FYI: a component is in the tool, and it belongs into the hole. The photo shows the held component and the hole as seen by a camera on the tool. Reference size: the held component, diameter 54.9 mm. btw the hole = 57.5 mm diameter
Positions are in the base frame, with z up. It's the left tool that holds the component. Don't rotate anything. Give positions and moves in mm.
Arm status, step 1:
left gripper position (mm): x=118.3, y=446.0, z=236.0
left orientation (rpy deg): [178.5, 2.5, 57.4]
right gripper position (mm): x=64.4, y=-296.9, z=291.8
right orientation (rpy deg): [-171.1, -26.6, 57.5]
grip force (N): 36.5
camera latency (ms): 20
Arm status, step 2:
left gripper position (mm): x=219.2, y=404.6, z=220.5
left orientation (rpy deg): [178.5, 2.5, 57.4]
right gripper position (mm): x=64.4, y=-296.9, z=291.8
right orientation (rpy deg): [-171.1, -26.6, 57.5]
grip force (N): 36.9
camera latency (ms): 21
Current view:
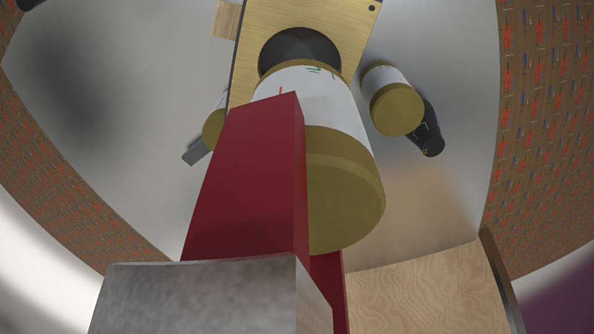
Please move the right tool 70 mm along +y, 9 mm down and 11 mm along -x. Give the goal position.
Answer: x=53.4, y=-226.9, z=282.8
